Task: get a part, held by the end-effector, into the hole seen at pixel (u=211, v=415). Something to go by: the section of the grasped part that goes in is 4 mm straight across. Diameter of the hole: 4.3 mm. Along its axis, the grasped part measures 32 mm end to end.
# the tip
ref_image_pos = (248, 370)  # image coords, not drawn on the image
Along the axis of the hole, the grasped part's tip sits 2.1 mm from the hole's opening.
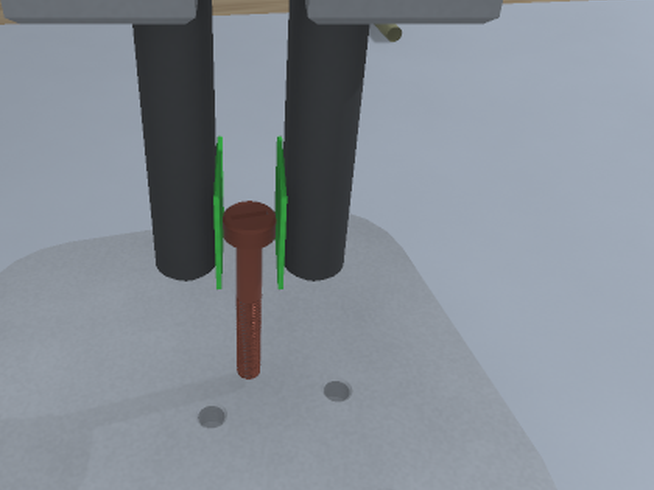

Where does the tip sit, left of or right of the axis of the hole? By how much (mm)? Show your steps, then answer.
Tip at (248, 370), hole at (211, 415)
Gap along the axis ≈ 2.1 mm
Pushed straight in, it lands at (248, 379)
Its miss has a component of 38.1 px right
Scale that way ≈ 6.12 px/mm
Offset = 38.1 / 6.12 = 6.2 mm
Answer: right, 6.2 mm

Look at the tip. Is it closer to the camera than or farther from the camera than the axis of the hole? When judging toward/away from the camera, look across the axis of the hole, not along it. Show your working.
Tip at (248, 370), hole at (211, 415)
Gap along the axis ≈ 2.1 mm
Pushed straight in, it lands at (248, 379)
Its miss has a component of 34.9 px farther from the camera
Scale that way ≈ 4.91 px/mm
Offset = 34.9 / 4.91 = 7.1 mm
Answer: farther

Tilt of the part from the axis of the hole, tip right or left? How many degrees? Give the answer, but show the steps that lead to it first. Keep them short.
Tip at (248, 370)
30 mm back along its center line: (249, 228)
If it were straight, that would be at (248, 228)
The difference has a component of 0.6 px right
At about 7.11 px/mm, that's 0.6 / 7.11 = 0.1 mm
Its tail end leans asin(0.1 / 30) = 0° that way
Answer: 0 deg
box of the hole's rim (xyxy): [198, 404, 224, 426]
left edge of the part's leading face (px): (236, 371)
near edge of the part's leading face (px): (249, 380)
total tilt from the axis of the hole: 0 deg
